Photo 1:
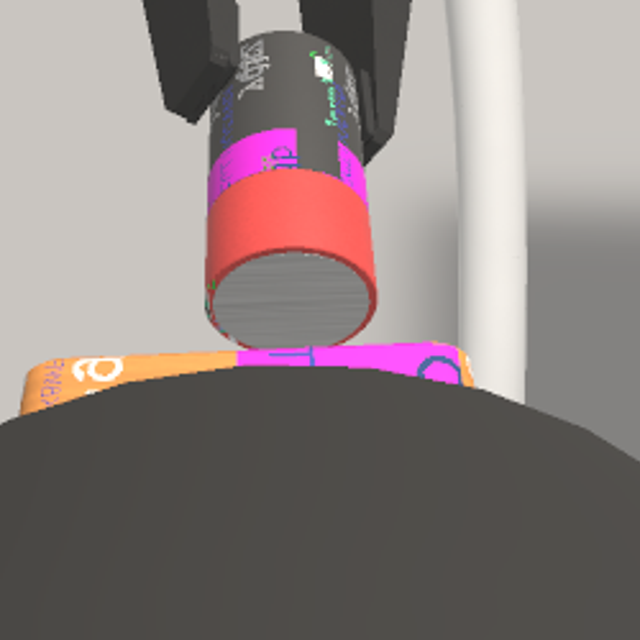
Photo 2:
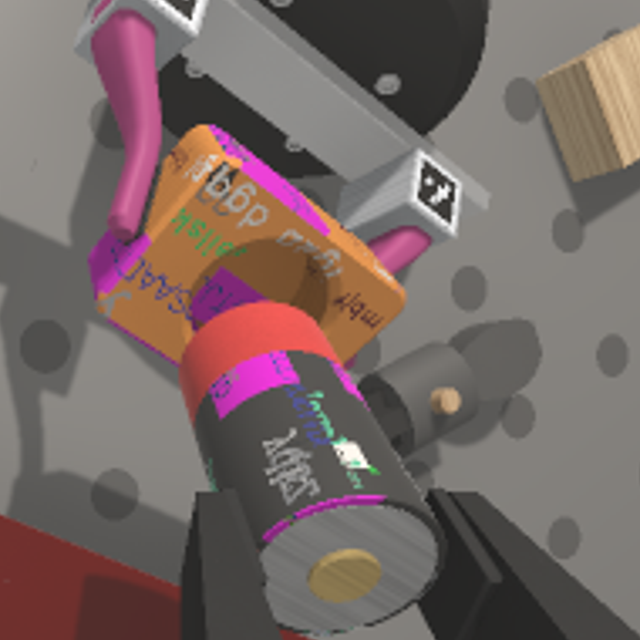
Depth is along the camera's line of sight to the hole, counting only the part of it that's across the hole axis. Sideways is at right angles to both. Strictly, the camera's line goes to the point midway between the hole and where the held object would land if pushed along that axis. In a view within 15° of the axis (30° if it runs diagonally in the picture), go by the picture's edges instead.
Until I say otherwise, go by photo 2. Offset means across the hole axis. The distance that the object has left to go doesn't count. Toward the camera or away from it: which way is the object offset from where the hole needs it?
Toward

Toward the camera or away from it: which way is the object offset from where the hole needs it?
Toward

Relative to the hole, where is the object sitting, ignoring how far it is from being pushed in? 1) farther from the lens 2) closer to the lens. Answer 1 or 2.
2

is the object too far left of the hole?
yes

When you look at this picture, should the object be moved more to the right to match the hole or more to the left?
right

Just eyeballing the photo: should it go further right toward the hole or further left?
It should go further right.
